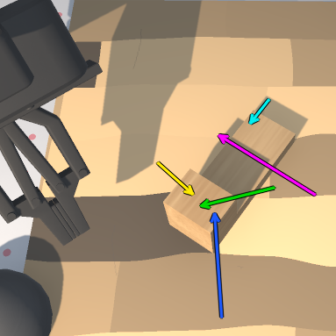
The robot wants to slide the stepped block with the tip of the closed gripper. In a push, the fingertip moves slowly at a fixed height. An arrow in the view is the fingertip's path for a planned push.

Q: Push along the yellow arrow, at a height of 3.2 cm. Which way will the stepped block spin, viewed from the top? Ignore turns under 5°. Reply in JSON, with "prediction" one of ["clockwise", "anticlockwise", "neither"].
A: {"prediction": "anticlockwise"}
